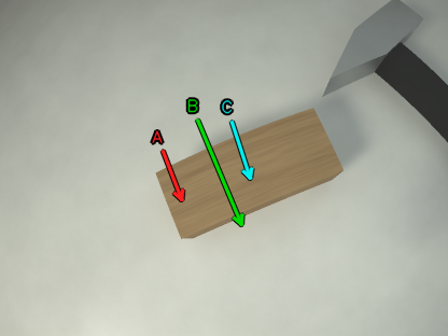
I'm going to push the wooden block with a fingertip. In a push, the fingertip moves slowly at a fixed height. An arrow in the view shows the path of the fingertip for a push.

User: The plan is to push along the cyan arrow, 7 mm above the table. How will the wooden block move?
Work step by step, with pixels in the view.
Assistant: The push goes from (231, 121) to (250, 178).
In the view, it goes mostly down.
The center of mass is at (249, 174).
The push's line passes through the center of mass.
Pushing down, through the center of mass, slides it with almost no turn.
Answer: It slides along with almost no turn.
